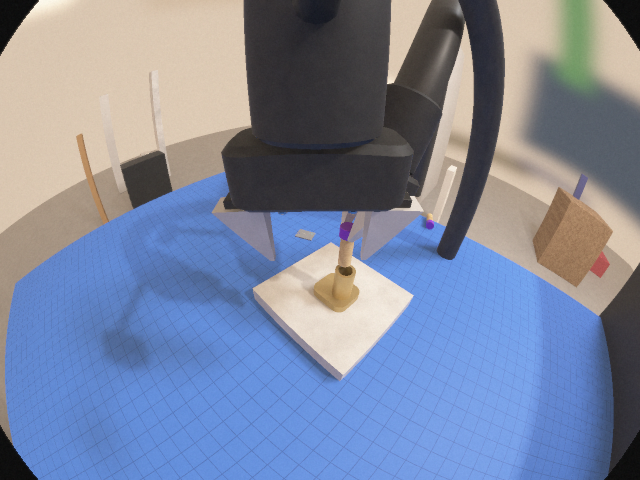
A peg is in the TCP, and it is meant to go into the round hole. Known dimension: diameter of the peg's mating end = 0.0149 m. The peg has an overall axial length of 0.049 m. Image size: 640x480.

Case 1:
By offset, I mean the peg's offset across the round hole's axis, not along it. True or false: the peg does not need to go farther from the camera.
True

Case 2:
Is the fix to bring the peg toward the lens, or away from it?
Toward the lens, 7.1 mm.

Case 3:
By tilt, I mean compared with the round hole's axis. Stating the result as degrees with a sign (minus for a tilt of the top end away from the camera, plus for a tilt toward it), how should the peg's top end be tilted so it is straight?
+4°

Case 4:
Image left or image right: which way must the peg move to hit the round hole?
Image right
